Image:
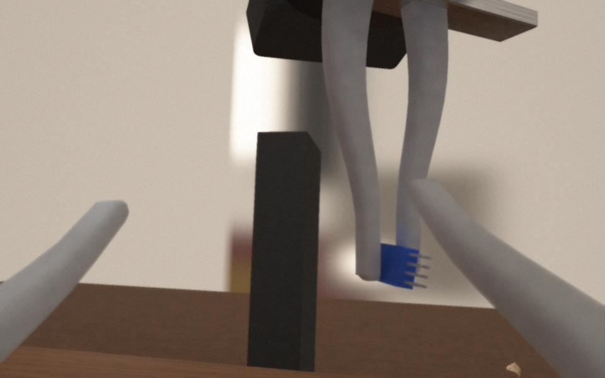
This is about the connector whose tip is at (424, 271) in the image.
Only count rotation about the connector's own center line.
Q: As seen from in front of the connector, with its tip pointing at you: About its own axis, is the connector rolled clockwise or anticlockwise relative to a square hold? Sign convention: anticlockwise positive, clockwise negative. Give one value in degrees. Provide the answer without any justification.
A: -13
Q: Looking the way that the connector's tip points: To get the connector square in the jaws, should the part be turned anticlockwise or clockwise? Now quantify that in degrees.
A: 13 degrees clockwise
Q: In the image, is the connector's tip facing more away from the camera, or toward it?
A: toward
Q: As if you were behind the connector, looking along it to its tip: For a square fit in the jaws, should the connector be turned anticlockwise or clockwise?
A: clockwise
